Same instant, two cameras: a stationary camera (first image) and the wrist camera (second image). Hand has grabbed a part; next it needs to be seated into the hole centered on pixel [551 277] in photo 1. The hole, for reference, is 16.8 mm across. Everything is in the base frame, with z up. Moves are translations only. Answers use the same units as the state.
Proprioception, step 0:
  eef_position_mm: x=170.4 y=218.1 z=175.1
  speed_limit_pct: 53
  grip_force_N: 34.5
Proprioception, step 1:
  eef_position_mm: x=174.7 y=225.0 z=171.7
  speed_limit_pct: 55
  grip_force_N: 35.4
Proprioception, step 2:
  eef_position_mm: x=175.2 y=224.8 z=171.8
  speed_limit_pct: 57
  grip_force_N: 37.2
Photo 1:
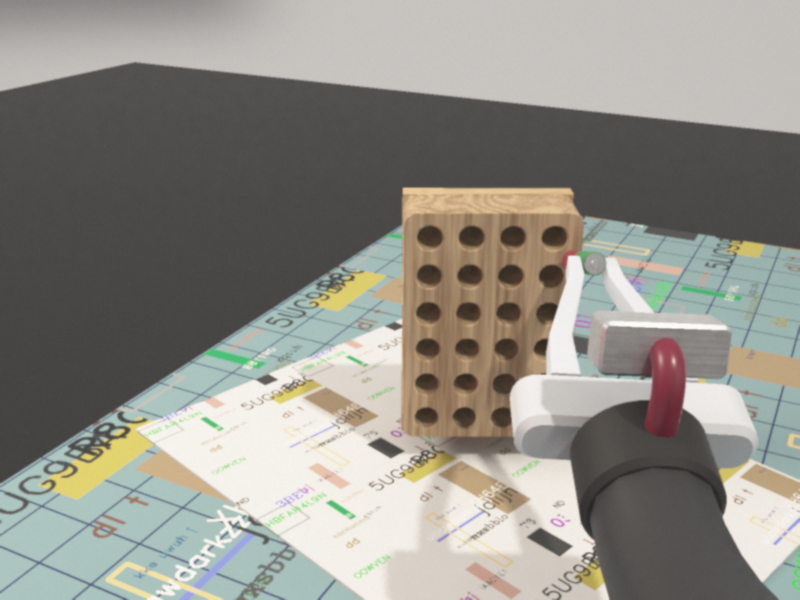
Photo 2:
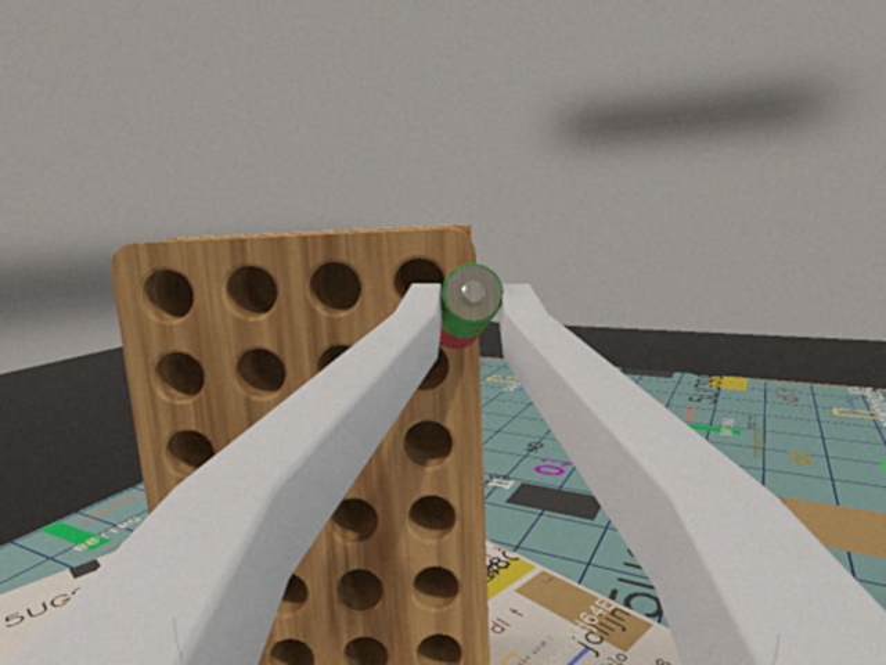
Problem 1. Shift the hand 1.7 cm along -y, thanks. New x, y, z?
x=175.2 y=207.8 z=171.8
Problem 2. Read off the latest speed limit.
57%
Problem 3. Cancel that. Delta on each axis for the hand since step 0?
x=4.8 y=6.7 z=-3.3
